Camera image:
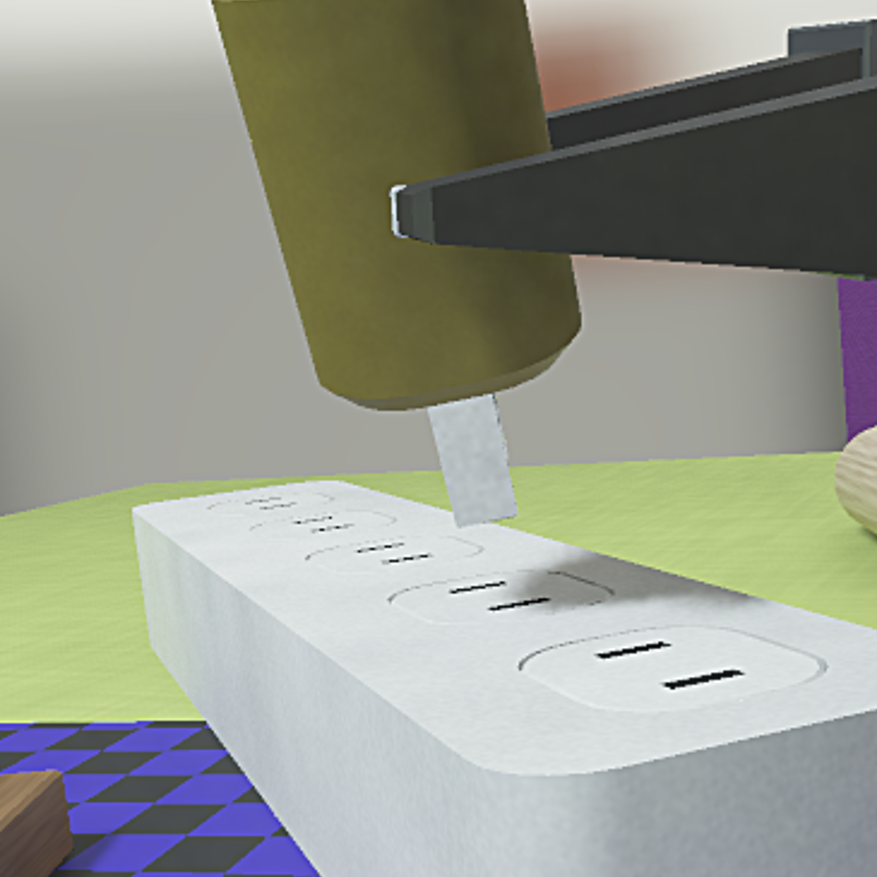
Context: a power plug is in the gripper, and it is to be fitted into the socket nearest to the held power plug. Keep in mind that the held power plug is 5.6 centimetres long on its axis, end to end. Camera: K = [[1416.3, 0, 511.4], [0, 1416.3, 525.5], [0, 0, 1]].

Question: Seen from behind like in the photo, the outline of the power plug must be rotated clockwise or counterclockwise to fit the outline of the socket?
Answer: counterclockwise
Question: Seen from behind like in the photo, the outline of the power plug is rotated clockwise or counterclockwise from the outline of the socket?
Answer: clockwise
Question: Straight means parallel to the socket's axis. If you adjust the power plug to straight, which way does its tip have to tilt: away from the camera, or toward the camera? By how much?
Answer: Toward the camera, 21 degrees
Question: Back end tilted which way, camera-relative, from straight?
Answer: Toward the camera.
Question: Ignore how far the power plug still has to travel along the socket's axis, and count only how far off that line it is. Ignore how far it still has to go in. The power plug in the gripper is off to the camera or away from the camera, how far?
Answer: To the camera, 7.2 mm.
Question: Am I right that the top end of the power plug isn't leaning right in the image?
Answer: Yes
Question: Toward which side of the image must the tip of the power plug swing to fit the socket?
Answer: Left
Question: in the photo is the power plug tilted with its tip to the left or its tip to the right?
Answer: right
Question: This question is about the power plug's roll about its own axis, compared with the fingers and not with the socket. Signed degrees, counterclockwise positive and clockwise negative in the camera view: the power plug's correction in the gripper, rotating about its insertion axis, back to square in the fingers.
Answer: 21°
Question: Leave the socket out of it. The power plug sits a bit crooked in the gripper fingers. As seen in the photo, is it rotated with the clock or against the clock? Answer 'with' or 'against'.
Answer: with
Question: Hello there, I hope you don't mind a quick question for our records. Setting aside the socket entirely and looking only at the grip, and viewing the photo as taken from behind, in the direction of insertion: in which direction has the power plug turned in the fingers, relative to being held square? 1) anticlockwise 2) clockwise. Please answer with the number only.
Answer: 2
